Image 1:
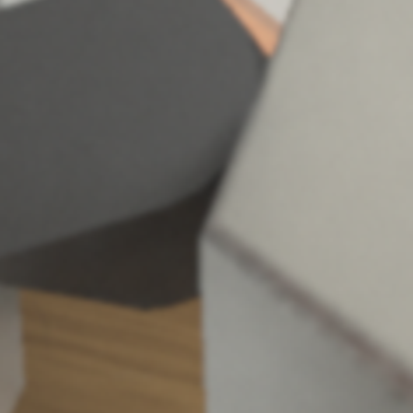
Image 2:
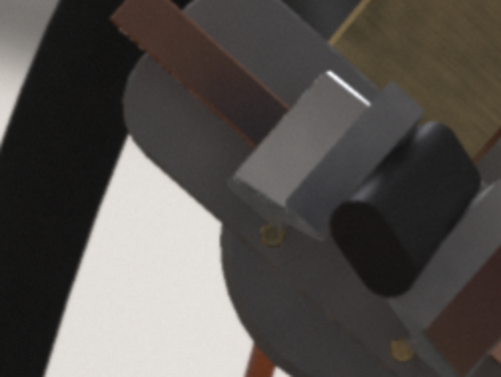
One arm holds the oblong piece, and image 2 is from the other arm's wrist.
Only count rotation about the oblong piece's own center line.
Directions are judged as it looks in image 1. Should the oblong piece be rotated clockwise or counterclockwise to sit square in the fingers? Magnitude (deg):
Clockwise, 16.9°
